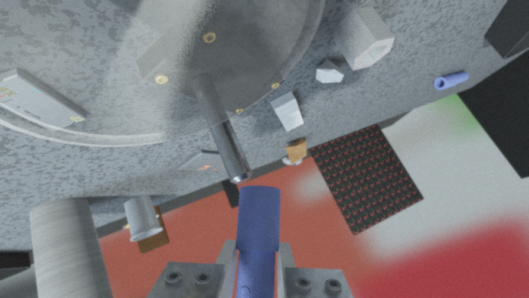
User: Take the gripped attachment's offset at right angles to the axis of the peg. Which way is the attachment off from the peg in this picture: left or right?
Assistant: right
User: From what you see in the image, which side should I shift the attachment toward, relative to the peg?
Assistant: The left
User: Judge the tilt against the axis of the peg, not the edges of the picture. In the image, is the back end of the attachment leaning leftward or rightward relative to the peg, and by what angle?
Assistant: Leftward, 26°
